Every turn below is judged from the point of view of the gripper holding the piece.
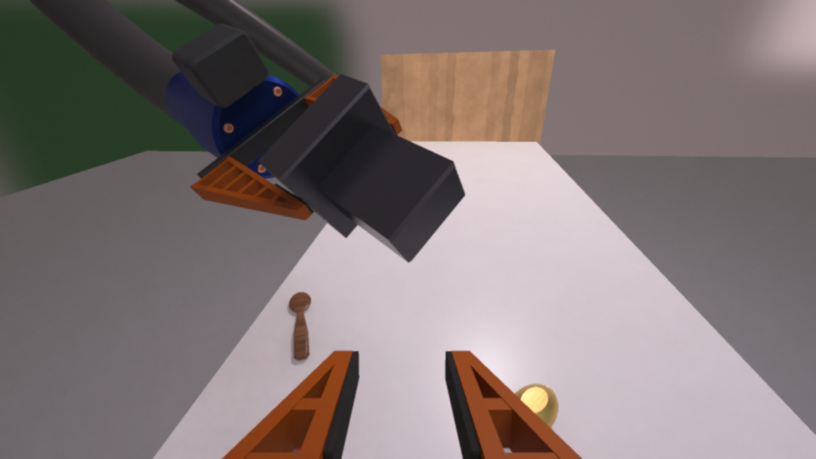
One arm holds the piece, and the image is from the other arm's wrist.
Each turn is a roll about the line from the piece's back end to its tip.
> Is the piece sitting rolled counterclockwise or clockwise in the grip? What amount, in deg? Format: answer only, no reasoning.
Clockwise, 10 deg
